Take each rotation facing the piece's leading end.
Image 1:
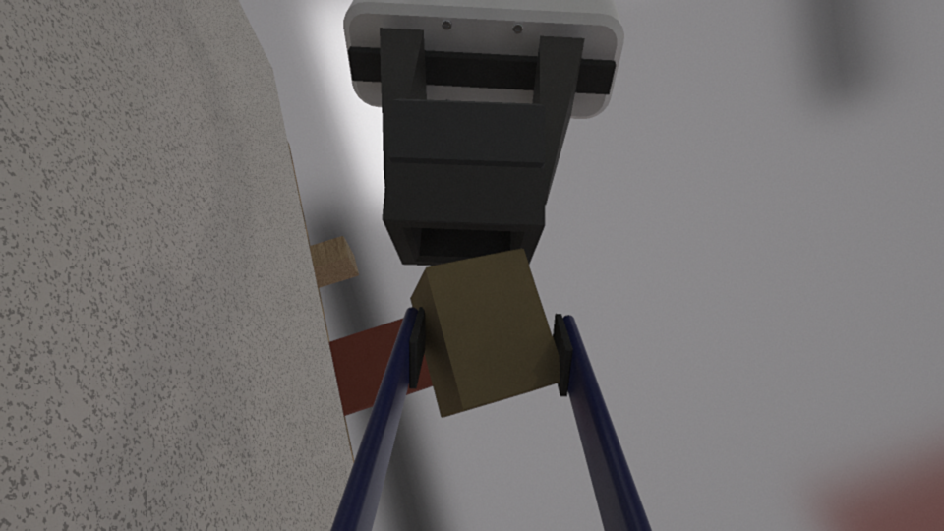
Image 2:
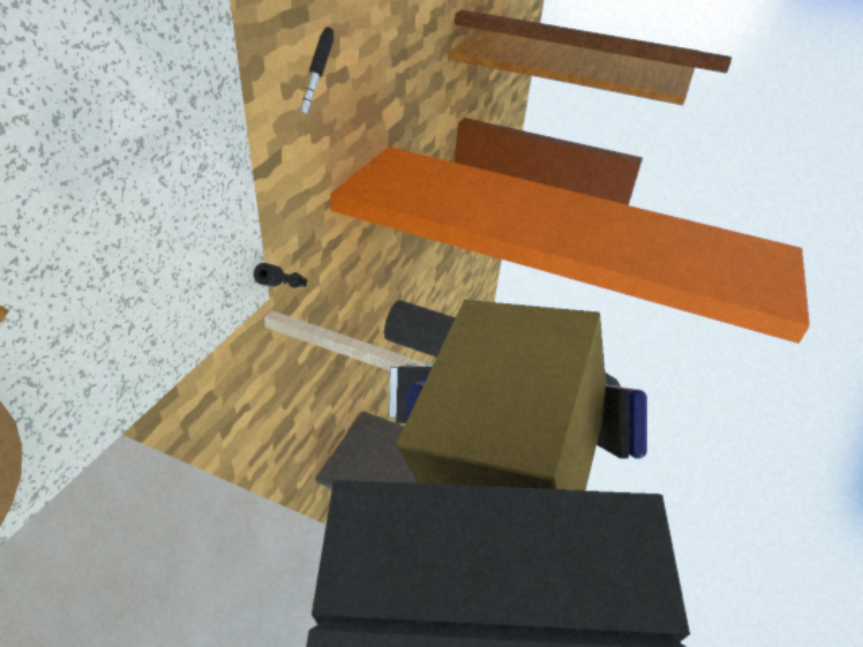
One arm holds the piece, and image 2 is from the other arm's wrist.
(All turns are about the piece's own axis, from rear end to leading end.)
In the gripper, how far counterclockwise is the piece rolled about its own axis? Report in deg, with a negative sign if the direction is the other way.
15
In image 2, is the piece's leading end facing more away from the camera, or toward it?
Toward
